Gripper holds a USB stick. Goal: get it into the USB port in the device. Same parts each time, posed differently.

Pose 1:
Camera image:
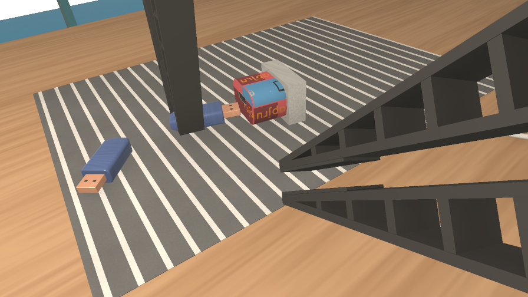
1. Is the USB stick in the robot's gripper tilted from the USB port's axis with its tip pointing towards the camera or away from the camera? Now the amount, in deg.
Towards, 13 degrees
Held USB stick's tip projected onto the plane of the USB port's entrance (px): (248,106)

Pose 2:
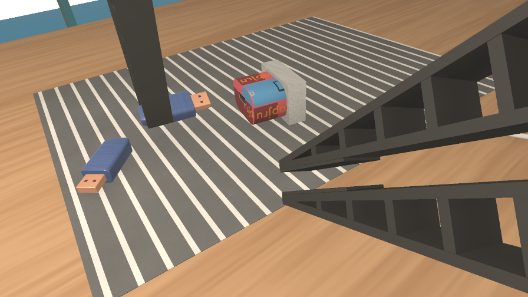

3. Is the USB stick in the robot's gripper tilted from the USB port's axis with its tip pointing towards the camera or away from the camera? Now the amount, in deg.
Towards, 2 degrees
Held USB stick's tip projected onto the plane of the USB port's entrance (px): (238,91)

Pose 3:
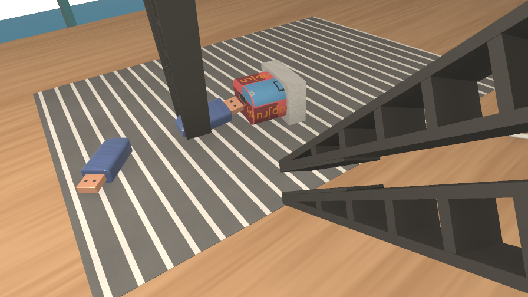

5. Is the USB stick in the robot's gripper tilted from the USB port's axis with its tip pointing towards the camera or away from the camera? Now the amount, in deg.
Away, 7 degrees
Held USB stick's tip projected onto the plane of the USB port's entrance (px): (242,102)

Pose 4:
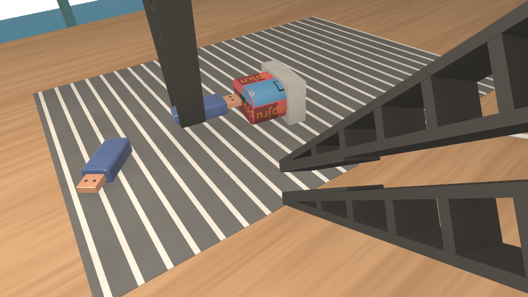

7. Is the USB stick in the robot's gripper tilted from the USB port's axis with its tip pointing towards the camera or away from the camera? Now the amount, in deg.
0 degrees
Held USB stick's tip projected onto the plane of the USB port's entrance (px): (242,98)

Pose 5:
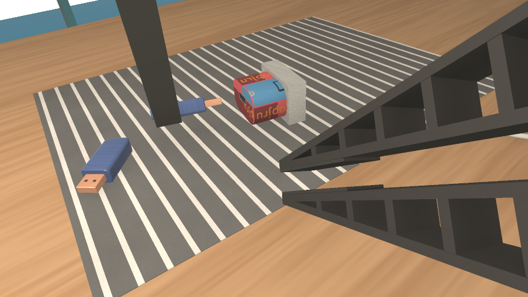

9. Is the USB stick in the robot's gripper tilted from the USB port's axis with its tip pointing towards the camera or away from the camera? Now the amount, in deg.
Towards, 6 degrees
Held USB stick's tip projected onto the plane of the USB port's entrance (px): (241,95)

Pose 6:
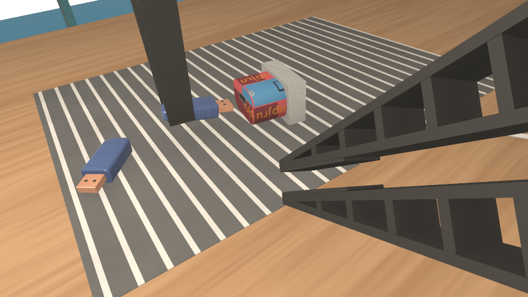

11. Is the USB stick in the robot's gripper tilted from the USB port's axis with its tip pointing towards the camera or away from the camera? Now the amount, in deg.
Away, 4 degrees
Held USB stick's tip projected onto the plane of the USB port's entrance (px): (243,101)
